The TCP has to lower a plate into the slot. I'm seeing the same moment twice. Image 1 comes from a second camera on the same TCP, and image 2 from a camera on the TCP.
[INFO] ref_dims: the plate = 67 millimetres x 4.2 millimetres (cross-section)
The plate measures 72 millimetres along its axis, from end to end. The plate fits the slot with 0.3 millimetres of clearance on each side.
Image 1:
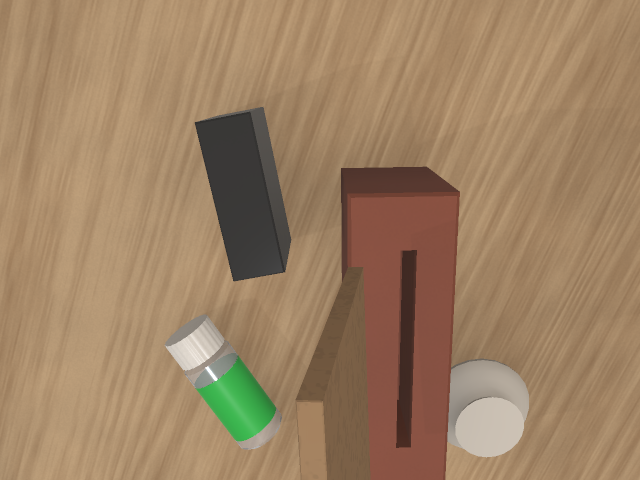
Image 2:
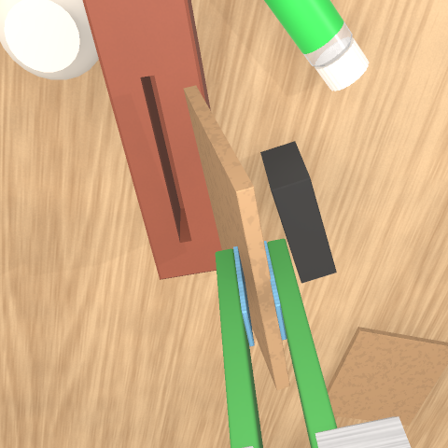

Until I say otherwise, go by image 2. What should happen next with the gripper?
Swing the plate's back end 9° left, pivoting on its leading end. Roll it 2° clockwise, as seen from its back end. Shift the plate 15.2 mm left and 2.6 mm farther from the camera. Then push it straight in.
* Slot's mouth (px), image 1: (405, 354)
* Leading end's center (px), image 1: (359, 379)
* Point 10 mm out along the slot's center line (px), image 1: (411, 369)
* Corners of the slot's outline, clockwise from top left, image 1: (400, 250), (416, 250), (410, 447), (396, 447)
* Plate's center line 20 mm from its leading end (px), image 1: (352, 417)
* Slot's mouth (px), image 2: (168, 166)
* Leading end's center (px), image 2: (210, 178)
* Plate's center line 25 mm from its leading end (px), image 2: (226, 212)
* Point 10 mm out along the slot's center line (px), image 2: (167, 178)
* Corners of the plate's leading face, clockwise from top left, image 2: (183, 88), (195, 85), (233, 251), (223, 254)
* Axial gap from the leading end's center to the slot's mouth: 15.5 mm
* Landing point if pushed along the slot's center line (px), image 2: (209, 160)
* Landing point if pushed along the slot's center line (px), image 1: (356, 354)

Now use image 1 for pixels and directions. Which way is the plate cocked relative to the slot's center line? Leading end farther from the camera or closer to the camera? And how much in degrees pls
4° farther

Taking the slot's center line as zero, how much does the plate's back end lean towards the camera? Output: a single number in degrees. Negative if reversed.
4
